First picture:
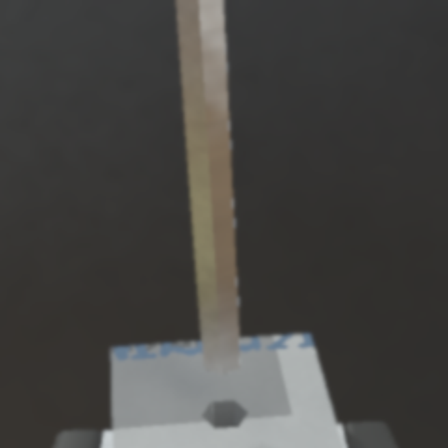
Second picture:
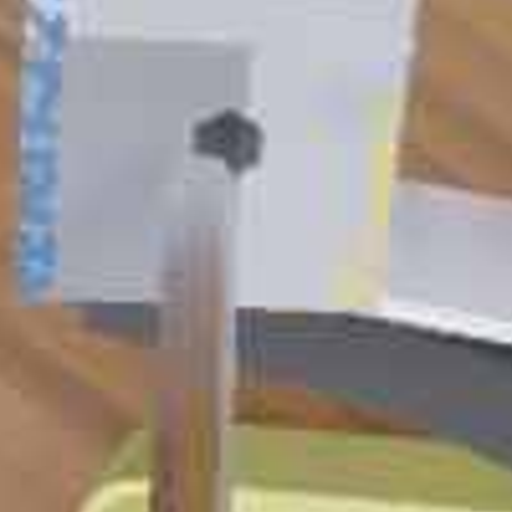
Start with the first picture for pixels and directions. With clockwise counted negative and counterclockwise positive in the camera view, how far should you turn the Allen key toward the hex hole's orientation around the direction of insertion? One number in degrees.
-24°
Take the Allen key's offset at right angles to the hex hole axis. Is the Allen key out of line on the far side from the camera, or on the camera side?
On the far side from the camera, 1.6 mm.
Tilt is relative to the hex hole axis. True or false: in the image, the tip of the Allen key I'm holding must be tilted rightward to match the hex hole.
False
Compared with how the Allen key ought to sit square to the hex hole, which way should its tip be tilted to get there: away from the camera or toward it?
Away from the camera
